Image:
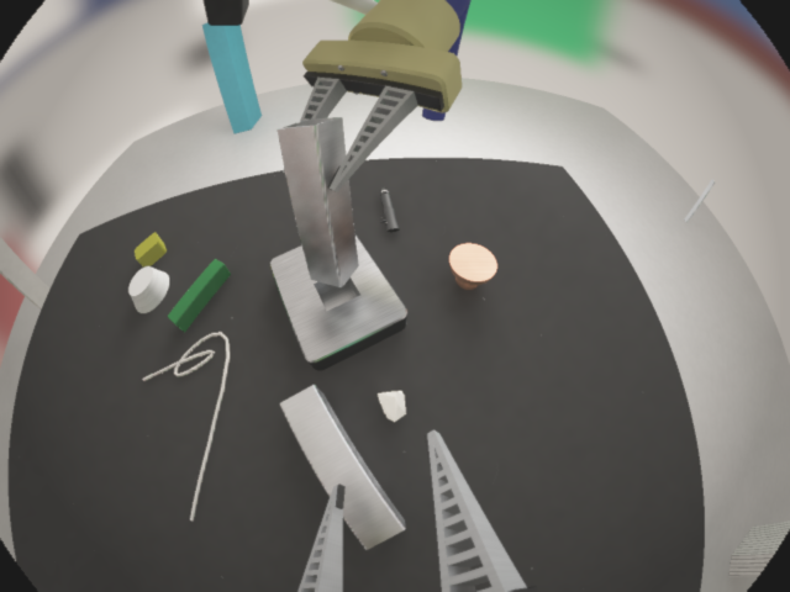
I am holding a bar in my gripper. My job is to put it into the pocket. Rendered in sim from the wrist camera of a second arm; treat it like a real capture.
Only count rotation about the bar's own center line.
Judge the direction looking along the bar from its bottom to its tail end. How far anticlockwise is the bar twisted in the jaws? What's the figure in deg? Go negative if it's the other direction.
-7
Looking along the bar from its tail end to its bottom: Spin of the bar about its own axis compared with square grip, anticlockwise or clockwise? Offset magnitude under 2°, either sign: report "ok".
anticlockwise
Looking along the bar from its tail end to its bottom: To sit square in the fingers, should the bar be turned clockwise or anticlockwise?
clockwise
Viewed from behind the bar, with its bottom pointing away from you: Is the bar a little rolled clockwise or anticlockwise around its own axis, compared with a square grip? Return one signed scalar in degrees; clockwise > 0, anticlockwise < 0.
-7
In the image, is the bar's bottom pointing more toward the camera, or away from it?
away
